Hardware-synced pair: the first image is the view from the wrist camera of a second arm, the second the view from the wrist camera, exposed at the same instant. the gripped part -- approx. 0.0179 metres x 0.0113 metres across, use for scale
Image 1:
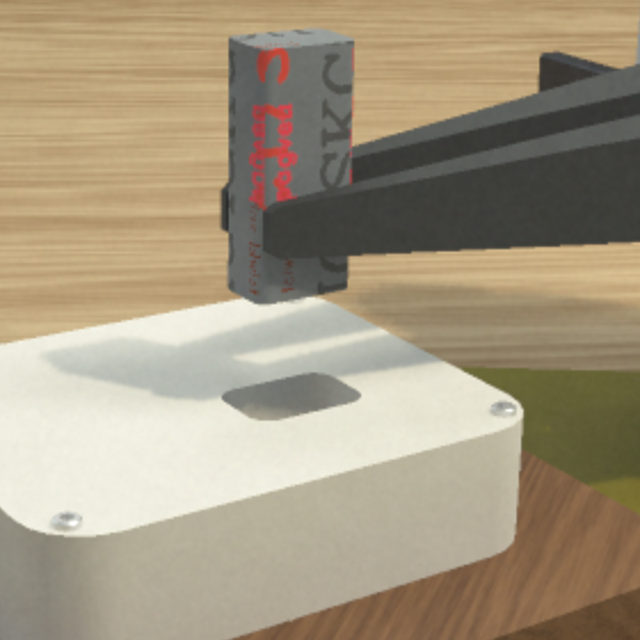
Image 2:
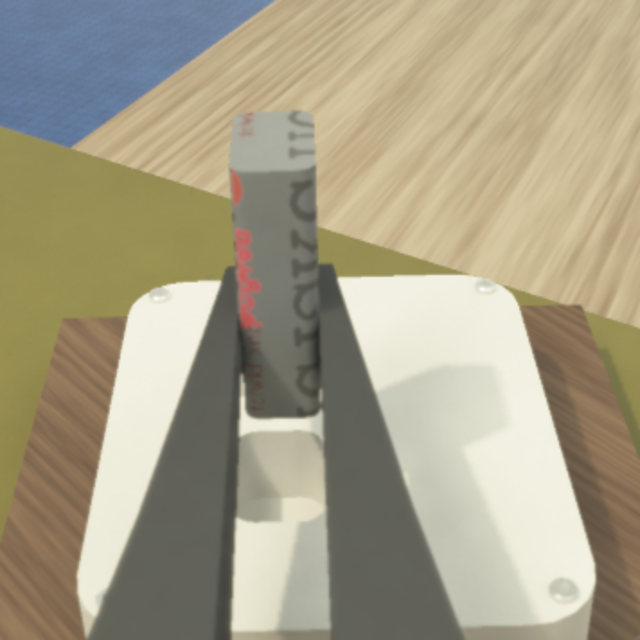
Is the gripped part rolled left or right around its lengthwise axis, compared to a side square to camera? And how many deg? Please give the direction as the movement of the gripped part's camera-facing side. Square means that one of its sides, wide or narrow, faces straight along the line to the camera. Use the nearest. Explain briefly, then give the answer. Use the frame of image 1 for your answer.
Across its tip, its midline runs from (240, 296) to (333, 279)
Square to the camera, that would run from (232, 286) to (343, 288)
So it's rolled about 33° right
Answer: Right, 33 degrees
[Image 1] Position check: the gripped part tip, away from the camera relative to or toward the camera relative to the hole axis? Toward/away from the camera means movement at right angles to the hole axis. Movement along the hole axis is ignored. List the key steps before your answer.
Image 1: tip at (288, 287), hole at (291, 396)
Image 2: tip at (283, 381), hole at (278, 474)
Let g be the gap along the axis, d the offset away from image 1's camera, and s the offset to the right in image 1
s ≈ -0.9 mm
In image 1 it looks 17.6 mm out along the axis: 0.92 g + 0.38 d = 17.6
In image 2 it looks 1.5 mm across the axis (right is positive): 0.82 d - 0.57 s = 1.5
Solving: g = 18.6 mm, d = 1.2 mm
Answer: Away
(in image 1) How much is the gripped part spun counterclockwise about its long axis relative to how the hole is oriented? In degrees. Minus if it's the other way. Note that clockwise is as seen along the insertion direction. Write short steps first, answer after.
Across its tip, its midline runs from (240, 296) to (333, 279)
Matched to the hole, that would run from (240, 296) to (333, 279)
So it's rolled about 0°
Answer: 0
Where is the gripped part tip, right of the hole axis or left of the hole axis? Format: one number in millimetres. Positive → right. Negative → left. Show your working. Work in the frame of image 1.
Tip at (288, 287), hole at (291, 396)
Gap along the axis ≈ 18.6 mm
Pushed straight in, it lands at (286, 393)
Its miss has a component of 5.5 px left
Scale that way ≈ 6.05 px/mm
Offset = 5.5 / 6.05 = 0.9 mm
Answer: -0.9
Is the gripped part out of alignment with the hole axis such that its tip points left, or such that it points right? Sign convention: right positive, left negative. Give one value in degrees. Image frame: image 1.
0
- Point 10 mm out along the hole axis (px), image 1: (292, 339)
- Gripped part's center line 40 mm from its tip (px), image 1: (292, 43)
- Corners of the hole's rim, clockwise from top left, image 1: (212, 394), (321, 369), (370, 398), (259, 424)
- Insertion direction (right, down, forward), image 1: [-0.04, 0.94, 0.34]
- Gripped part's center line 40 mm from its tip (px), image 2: (272, 145)
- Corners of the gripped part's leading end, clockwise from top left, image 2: (247, 347), (319, 345), (321, 418), (244, 420)
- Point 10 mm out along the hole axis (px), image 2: (275, 425)
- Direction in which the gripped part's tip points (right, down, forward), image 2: [0.04, 0.85, 0.53]
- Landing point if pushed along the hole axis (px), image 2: (287, 473)
